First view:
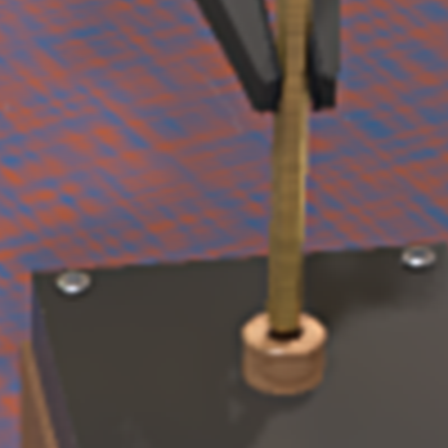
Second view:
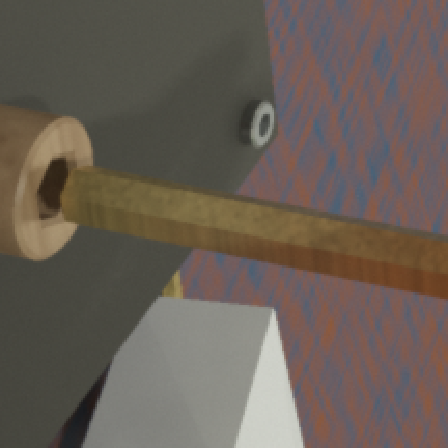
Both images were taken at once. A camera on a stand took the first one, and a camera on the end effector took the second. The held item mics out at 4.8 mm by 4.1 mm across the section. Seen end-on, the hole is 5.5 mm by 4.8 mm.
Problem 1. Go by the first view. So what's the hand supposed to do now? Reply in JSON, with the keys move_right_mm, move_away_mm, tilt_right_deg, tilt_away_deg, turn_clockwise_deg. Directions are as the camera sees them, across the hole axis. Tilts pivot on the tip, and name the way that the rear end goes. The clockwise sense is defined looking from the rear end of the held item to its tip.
{"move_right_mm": 0.1, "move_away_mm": 0.1, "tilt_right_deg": 0, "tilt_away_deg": 0, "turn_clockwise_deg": 0}
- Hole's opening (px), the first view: (284, 331)
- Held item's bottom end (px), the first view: (283, 323)
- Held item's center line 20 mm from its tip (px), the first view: (287, 198)
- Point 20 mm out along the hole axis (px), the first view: (288, 206)
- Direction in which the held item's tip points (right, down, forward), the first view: [-0.05, 0.89, 0.45]
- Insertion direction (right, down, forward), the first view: [-0.05, 0.89, 0.45]
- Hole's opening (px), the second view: (58, 189)
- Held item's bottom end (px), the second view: (73, 192)
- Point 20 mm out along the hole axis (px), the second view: (292, 235)
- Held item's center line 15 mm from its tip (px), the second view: (247, 227)
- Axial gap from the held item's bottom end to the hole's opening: 1.3 mm
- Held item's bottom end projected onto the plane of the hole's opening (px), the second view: (59, 189)
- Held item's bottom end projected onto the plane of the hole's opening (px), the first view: (283, 331)
